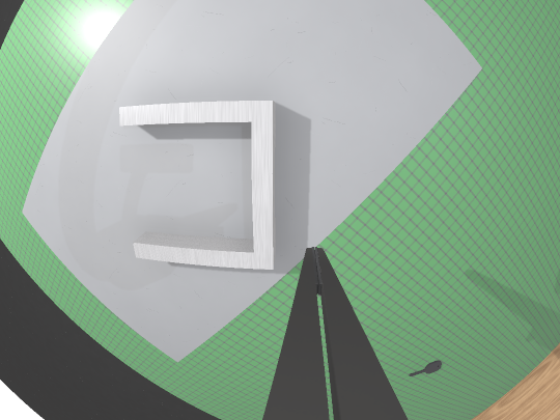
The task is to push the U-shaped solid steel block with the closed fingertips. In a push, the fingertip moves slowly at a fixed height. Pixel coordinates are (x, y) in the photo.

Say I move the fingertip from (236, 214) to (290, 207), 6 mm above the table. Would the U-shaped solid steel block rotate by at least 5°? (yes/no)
yes
